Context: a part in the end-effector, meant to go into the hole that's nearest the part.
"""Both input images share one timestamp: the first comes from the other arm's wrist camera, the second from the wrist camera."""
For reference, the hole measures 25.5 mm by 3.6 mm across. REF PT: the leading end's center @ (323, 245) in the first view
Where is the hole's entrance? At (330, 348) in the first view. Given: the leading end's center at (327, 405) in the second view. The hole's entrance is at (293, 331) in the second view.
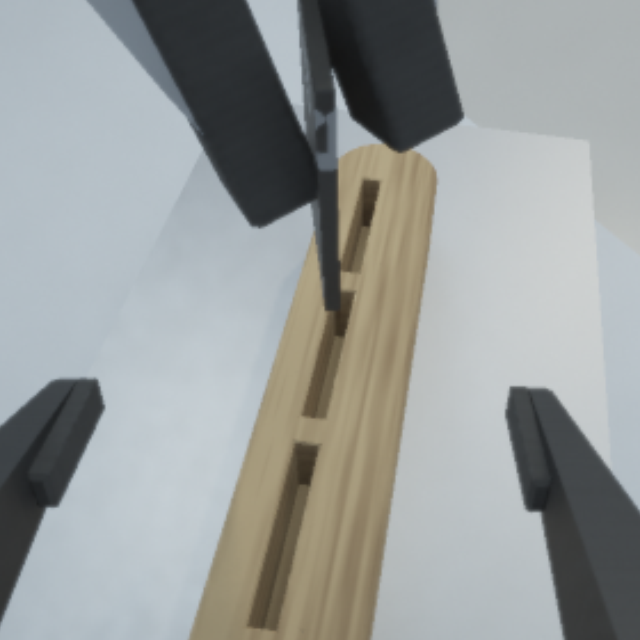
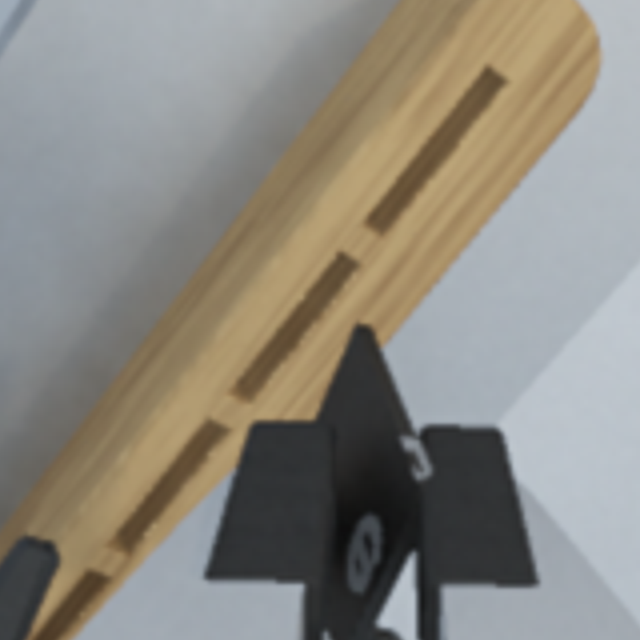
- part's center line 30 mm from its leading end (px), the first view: (314, 42)
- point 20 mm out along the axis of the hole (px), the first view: (326, 259)
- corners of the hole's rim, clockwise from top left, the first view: (334, 288), (355, 291), (325, 418), (301, 415)
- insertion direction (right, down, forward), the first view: [-0.06, 0.64, 0.76]
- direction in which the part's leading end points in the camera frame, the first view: [-0.06, 0.64, 0.77]
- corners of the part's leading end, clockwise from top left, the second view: (355, 320), (371, 324), (302, 484), (286, 481)
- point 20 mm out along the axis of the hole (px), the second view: (322, 416)
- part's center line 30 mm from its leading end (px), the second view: (382, 571)
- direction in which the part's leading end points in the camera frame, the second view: [-0.28, -0.59, 0.76]
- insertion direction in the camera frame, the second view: [-0.29, -0.58, 0.76]
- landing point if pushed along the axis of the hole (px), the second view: (297, 318)
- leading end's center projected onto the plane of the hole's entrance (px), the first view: (327, 339)
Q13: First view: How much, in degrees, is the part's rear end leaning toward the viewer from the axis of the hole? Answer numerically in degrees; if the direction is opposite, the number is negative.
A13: 0.6
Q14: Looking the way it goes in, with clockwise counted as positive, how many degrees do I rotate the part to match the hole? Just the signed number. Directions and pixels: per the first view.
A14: +16.8
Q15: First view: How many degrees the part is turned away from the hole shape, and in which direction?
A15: 16.8° counterclockwise
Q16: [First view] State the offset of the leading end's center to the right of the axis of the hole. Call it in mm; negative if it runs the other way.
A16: -0.3
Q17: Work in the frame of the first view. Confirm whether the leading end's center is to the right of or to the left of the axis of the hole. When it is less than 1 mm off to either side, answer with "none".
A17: none
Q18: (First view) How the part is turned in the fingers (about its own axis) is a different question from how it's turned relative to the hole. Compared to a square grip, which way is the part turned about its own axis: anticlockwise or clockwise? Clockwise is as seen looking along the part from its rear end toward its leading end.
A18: clockwise
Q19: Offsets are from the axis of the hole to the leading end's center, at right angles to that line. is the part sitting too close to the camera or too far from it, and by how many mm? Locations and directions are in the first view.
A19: too far from the camera, 2.0 mm
